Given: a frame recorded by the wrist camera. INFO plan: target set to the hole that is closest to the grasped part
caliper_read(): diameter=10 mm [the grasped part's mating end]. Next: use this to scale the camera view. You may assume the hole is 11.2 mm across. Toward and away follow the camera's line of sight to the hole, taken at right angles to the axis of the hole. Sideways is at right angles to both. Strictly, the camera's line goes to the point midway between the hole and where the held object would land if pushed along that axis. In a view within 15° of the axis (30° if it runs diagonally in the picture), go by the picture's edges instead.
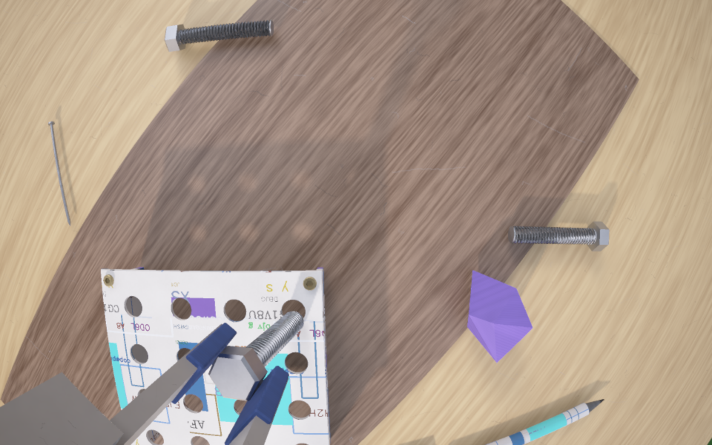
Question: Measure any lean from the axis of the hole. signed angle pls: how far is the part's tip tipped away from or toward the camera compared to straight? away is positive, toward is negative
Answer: -6°

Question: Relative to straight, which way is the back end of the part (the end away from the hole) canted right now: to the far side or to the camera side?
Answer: Far side

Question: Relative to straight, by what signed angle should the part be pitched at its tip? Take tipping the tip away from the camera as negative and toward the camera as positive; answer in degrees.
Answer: -6°

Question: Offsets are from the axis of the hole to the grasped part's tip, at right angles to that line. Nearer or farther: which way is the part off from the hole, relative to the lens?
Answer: Farther

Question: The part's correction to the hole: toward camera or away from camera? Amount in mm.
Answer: Toward camera, 4 mm.

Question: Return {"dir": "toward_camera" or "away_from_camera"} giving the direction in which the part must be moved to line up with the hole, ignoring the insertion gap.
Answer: {"dir": "toward_camera"}

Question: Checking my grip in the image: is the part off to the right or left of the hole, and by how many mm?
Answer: Right, 2 mm

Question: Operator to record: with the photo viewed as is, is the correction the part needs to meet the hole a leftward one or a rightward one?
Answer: Leftward

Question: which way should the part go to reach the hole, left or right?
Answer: left

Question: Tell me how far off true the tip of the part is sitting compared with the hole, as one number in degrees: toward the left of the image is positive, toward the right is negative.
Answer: -8°
